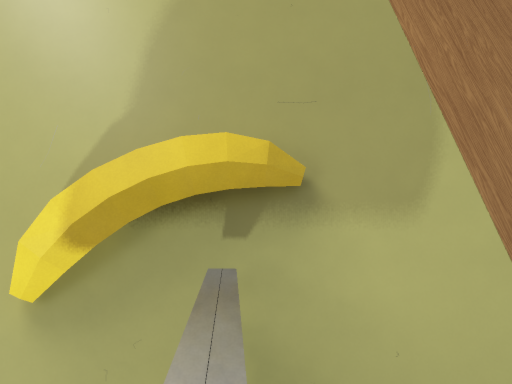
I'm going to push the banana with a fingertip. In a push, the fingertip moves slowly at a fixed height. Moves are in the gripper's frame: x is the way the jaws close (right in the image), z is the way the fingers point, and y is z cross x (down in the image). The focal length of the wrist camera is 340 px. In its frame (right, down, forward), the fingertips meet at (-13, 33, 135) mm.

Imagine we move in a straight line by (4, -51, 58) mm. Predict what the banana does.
It slides, and turns counterclockwise by about 35° (seen from above).

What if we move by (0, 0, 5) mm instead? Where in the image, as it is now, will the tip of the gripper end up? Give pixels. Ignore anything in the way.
(223, 267)

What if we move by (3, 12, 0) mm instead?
(230, 298)
